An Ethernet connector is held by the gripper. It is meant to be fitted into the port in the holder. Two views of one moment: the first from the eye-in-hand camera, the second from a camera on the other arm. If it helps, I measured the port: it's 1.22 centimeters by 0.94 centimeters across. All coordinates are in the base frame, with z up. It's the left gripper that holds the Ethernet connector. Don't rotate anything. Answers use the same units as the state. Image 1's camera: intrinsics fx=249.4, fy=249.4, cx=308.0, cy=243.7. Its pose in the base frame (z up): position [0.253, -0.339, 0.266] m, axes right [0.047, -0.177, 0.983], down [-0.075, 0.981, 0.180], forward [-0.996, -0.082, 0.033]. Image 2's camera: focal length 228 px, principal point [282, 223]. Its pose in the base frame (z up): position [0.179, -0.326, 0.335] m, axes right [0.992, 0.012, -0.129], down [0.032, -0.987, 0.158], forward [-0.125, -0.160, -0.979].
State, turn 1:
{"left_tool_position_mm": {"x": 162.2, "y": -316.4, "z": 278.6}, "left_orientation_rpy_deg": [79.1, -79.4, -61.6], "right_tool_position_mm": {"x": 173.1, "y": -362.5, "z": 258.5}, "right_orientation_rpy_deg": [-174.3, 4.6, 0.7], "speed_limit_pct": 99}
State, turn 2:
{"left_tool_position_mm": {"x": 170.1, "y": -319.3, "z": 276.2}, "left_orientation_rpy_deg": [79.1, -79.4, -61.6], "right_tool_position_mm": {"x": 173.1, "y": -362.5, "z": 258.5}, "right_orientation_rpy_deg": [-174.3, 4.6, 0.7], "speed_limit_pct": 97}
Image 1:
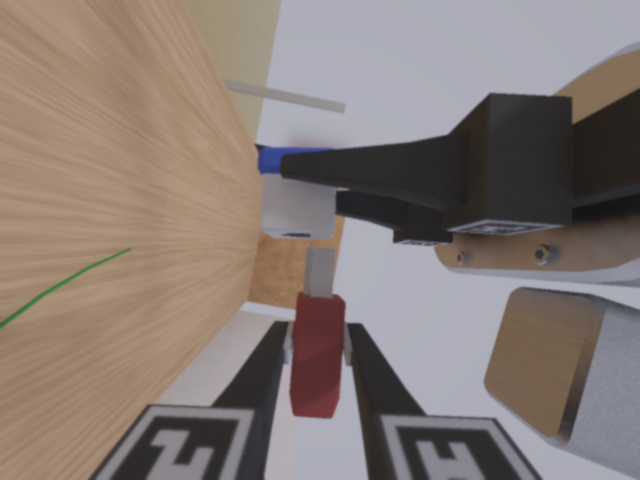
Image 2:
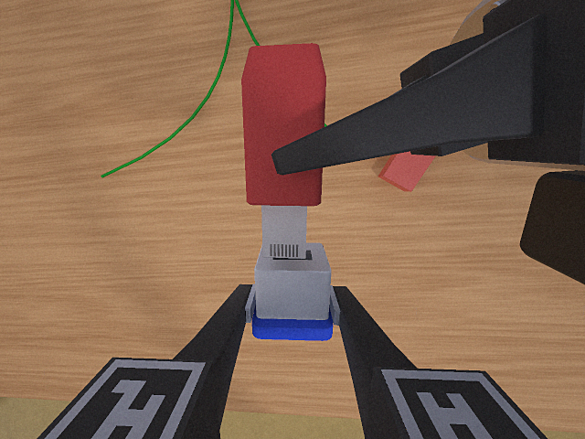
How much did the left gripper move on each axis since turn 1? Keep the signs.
{"x": 7.9, "y": -2.9, "z": -2.4}
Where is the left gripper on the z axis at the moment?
276.2 mm
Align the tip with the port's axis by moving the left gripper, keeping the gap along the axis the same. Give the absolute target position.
{"x": 171.6, "y": -318.2, "z": 268.3}
